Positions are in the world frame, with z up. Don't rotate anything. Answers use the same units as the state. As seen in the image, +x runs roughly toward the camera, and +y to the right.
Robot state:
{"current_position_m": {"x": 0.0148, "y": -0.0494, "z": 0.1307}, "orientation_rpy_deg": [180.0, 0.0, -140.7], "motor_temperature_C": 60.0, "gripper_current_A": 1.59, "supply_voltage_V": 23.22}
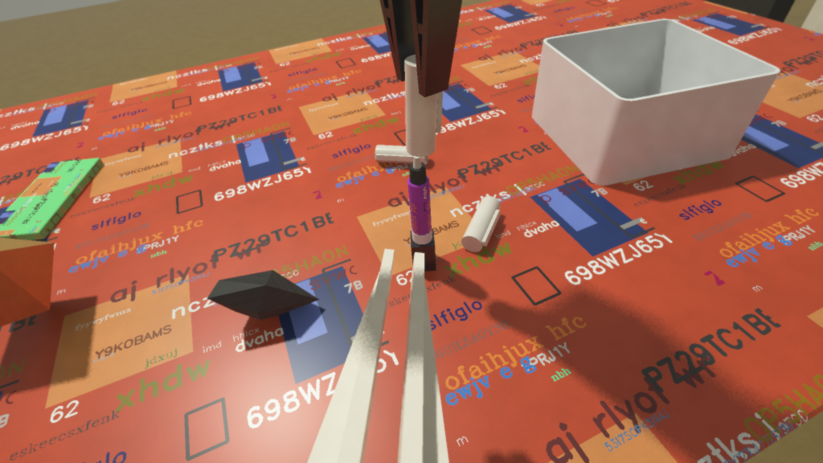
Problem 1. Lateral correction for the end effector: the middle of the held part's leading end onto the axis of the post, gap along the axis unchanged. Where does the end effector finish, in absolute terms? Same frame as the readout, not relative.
{"x": 0.0090, "y": -0.0527, "z": 0.1307}

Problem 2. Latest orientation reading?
[180.0, 0.0, -140.7]
